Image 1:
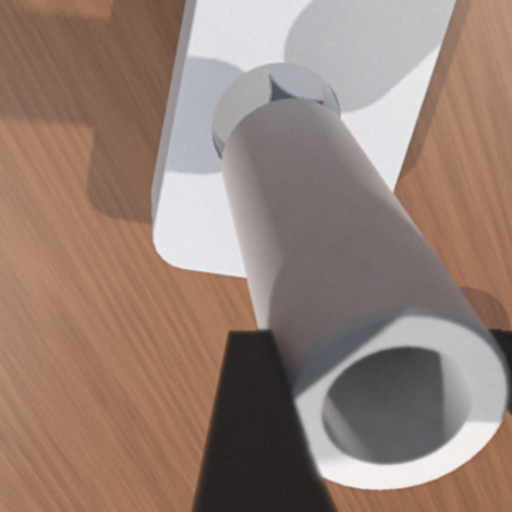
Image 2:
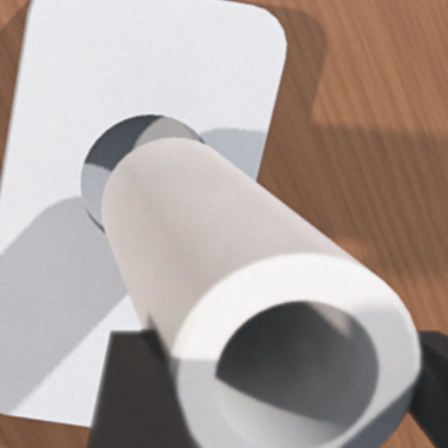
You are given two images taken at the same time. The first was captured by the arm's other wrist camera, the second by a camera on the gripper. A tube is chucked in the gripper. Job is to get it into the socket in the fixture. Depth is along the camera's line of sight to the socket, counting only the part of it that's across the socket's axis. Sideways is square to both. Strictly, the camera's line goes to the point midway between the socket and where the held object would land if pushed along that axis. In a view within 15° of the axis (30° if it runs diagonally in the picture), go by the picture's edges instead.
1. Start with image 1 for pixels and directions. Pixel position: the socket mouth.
(276, 126)
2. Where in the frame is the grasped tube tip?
(287, 162)
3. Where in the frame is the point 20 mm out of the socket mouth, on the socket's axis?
(289, 155)
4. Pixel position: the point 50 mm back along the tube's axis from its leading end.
(337, 274)
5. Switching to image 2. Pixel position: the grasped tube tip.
(171, 207)
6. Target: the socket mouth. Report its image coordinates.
(147, 182)
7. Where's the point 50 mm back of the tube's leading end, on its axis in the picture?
(227, 283)
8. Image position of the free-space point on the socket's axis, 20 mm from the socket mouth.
(161, 202)
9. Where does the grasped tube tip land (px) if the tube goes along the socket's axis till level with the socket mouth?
(153, 182)
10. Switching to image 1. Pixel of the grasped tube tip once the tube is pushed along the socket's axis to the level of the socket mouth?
(271, 126)
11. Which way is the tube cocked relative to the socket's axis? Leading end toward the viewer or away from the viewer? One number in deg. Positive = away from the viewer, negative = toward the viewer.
0
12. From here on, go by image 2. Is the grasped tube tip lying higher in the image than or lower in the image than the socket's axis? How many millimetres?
0.0 mm
